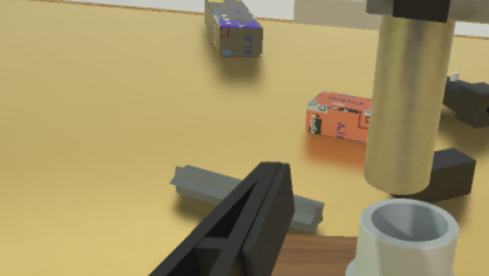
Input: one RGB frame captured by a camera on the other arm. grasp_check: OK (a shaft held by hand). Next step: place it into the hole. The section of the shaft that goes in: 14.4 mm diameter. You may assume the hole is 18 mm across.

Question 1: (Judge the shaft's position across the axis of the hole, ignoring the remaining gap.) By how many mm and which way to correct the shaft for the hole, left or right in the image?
4 mm right

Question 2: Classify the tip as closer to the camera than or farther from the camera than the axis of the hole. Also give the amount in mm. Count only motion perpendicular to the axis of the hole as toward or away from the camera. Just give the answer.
closer, 4 mm

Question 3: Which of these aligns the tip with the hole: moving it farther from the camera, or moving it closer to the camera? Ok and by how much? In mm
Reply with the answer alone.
farther, 4 mm

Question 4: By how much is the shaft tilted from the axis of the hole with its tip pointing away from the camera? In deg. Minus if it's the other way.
5.3

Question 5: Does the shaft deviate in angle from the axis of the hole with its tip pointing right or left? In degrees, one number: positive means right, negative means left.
-0.7

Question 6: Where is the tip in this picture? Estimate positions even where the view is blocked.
[396, 176]

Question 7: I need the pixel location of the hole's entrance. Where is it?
[409, 221]

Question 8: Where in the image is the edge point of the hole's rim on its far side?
[411, 203]

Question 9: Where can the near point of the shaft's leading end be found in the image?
[393, 194]

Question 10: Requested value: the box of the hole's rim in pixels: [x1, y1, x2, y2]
[371, 202, 448, 241]

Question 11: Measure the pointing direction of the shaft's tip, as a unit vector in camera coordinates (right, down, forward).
[-0.12, 0.87, 0.48]

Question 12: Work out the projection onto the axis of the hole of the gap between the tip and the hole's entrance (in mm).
13 mm

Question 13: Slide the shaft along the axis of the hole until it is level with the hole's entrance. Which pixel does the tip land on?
[390, 226]
